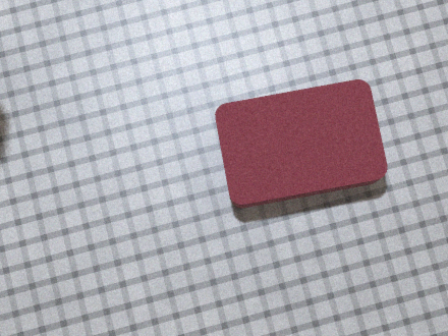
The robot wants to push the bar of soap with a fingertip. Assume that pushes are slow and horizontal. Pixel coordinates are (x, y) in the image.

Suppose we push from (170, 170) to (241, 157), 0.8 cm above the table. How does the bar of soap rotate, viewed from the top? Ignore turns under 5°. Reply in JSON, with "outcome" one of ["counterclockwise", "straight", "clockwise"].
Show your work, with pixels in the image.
In the image, it goes mostly right.
The center of mass is at (299, 144).
The push's line passes through the center of mass.
Pushing right, through the center of mass, slides it with almost no turn.
Answer: {"outcome": "straight"}
